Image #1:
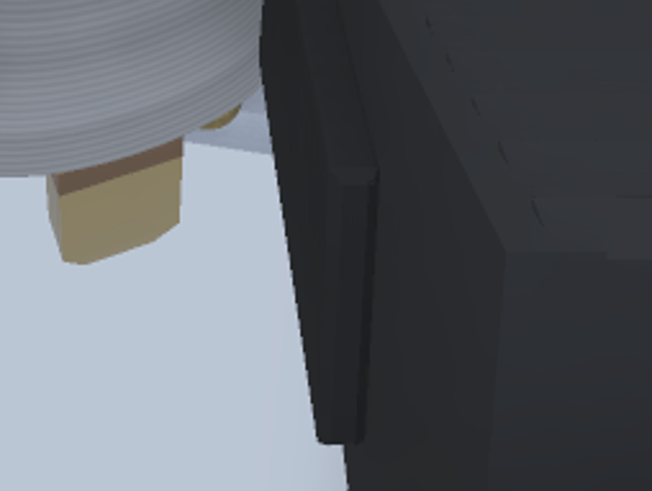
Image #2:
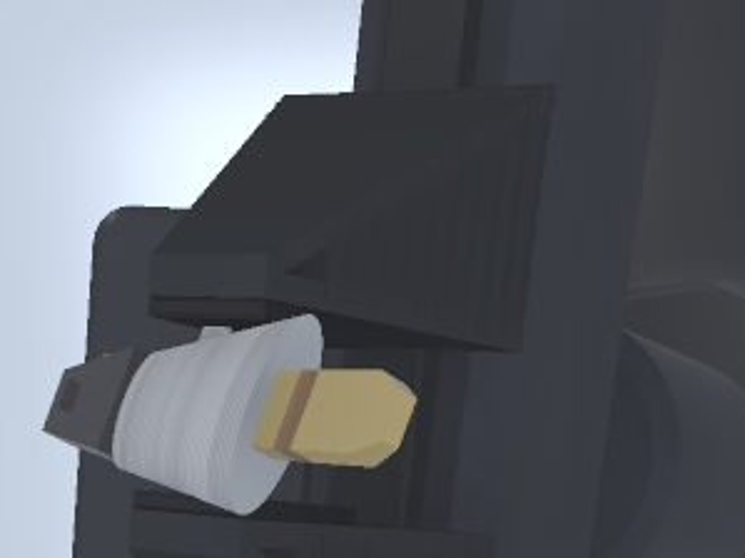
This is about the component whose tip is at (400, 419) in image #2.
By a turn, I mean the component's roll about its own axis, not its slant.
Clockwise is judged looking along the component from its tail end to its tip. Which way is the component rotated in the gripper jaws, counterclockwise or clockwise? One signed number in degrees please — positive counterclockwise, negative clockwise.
+18

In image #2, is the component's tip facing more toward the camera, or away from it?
Toward

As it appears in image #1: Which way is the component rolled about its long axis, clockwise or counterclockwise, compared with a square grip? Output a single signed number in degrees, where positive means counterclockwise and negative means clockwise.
+18

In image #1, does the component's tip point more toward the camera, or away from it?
Away
